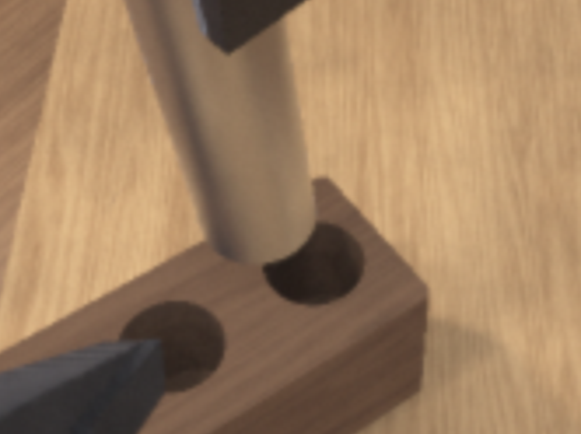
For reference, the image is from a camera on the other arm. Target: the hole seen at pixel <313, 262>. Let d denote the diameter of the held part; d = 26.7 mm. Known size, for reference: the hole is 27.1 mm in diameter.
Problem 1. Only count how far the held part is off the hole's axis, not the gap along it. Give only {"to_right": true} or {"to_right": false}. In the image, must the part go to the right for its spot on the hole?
{"to_right": true}
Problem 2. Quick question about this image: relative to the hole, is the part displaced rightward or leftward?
It's displaced leftward.
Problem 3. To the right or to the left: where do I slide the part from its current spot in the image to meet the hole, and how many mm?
To the right, 12.1 mm
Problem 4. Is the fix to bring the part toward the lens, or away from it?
Away from the lens, 9.3 mm.
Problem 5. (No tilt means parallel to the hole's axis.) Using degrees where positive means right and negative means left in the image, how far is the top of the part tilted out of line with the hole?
-3°
